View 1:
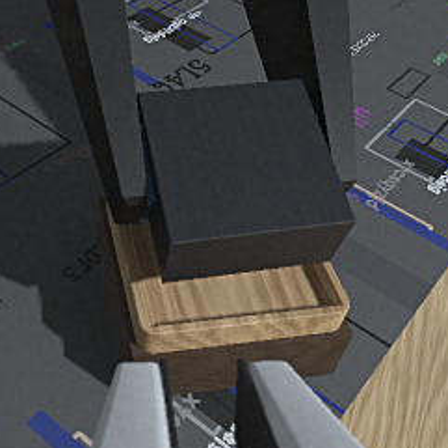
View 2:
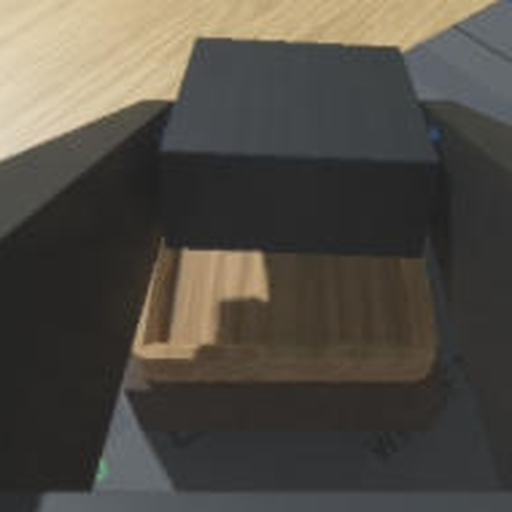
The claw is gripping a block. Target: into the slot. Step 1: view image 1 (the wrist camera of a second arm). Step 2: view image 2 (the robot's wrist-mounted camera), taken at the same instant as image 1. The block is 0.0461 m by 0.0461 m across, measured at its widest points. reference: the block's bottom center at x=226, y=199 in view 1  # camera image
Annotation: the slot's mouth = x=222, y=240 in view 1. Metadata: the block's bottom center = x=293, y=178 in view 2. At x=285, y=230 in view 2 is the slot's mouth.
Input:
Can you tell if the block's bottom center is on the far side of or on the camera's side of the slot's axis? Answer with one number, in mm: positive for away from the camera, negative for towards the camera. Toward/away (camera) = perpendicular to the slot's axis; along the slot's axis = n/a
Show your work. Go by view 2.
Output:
View 2: bottom at x=293, y=178, slot at x=285, y=230
View 1: bottom at x=226, y=199, slot at x=222, y=240
Let g be the gap along the axis, d the offset away from view 2's camera, and s the offset to the right in view 2
s ≈ 1.9 mm
In view 2 it looks 10.6 mm out along the axis: 0.59 g + 0.81 d - 0.01 s = 10.6
In view 1 it looks 11.4 mm out along the axis: 0.7 g - 0.63 d - 0.32 s = 11.4
Solving: g = 17.5 mm, d = 0.4 mm
=> +0.4

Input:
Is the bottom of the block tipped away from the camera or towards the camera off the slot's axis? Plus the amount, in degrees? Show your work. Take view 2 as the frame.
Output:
Bottom at x=293, y=178
20 mm back along its center line: x=299, y=95
If it were straight, that would be at x=293, y=109
The difference has a component of 16.1 px away from the camera
At about 3.53 px/mm, that's 16.1 / 3.53 = 4.6 mm
Its upper end leans asin(4.6 / 20) = 13° that way, so its bottom points towards the camera
=> towards, 13°

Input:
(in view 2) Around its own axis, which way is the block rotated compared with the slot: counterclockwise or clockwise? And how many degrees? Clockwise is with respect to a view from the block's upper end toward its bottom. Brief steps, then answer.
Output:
Across its bottom, its midline runs from x=183, y=174 to x=402, y=183
Matched to the slot, that would run from x=183, y=174 to x=402, y=183
So it's rolled about 0°
=> 0°

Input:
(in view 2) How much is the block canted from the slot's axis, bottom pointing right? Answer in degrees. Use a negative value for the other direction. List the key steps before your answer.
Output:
Bottom at x=293, y=178
20 mm back along its center line: x=299, y=95
If it were straight, that would be at x=293, y=109
The difference has a component of 6.2 px right
At about 5.21 px/mm, that's 6.2 / 5.21 = 1.2 mm
Its upper end leans asin(1.2 / 20) = 3° that way, so its bottom points left
=> -3

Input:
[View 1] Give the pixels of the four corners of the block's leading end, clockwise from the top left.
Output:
x=132, y=142, x=282, y=127, x=329, y=262, x=161, y=284

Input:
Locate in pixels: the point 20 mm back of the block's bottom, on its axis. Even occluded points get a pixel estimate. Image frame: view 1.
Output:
x=240, y=156

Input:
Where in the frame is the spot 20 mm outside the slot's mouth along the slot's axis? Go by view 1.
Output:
x=234, y=191

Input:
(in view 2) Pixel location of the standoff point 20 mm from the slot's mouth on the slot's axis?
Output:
x=284, y=172

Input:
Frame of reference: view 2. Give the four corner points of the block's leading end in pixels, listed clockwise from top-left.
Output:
x=197, y=117, x=388, y=126, x=421, y=259, x=164, y=250

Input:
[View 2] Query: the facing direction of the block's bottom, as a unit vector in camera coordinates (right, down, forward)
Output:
[-0.06, 0.87, 0.50]

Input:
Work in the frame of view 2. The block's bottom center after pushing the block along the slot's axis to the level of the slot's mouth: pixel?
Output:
x=293, y=229

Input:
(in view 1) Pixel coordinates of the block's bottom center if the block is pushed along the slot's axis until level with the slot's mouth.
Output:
x=216, y=242
